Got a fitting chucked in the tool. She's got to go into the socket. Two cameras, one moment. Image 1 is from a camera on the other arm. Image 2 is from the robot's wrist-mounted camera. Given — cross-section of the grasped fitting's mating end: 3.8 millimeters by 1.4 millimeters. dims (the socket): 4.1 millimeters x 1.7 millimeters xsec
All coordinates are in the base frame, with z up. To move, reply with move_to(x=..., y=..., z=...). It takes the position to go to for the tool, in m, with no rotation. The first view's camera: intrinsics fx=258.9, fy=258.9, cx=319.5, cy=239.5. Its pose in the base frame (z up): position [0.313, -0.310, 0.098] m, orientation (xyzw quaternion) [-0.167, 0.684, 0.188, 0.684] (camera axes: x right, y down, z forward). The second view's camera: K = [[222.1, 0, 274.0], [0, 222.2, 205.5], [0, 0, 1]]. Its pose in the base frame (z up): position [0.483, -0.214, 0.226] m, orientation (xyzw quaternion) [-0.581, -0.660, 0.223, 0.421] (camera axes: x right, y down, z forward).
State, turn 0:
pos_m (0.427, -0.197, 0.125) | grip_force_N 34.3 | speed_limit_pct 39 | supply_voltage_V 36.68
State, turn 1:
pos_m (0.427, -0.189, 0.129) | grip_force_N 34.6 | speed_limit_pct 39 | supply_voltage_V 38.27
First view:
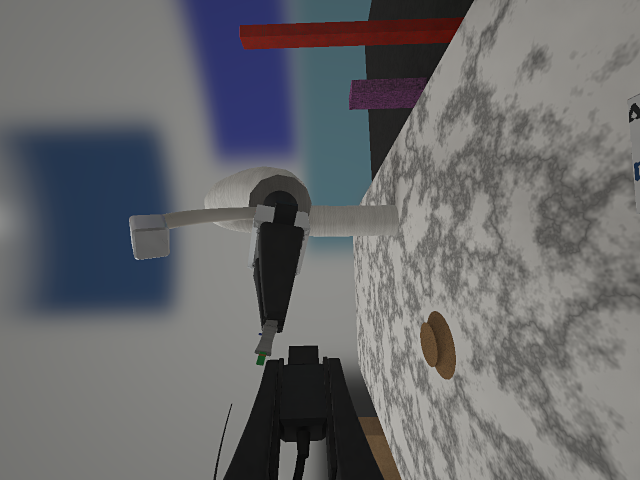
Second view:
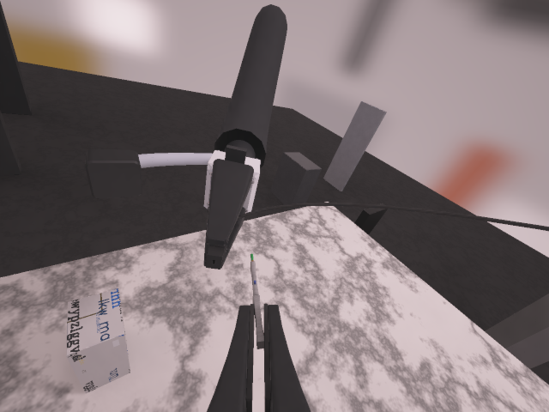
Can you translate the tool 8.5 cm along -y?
move_to(x=0.427, y=-0.274, z=0.129)
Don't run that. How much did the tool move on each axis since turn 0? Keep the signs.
(0.000, 0.008, 0.004)
